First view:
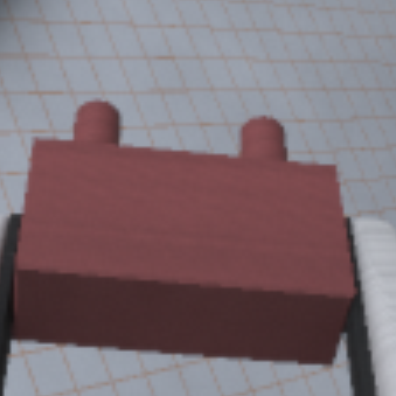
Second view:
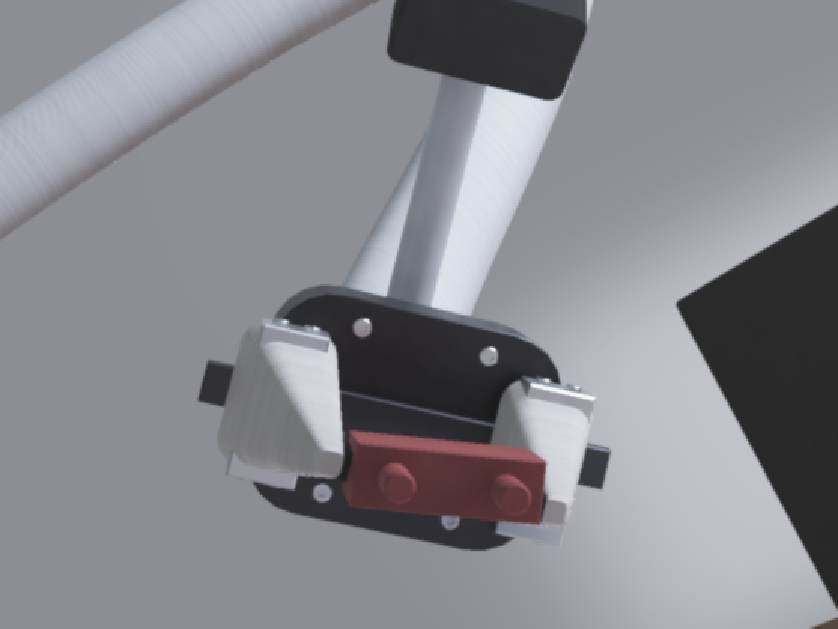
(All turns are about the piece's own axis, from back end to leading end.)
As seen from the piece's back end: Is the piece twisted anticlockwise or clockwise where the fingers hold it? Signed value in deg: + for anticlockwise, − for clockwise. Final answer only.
-6
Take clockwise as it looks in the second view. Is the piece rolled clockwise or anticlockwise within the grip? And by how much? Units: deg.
anticlockwise, 6°
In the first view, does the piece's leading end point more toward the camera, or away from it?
away
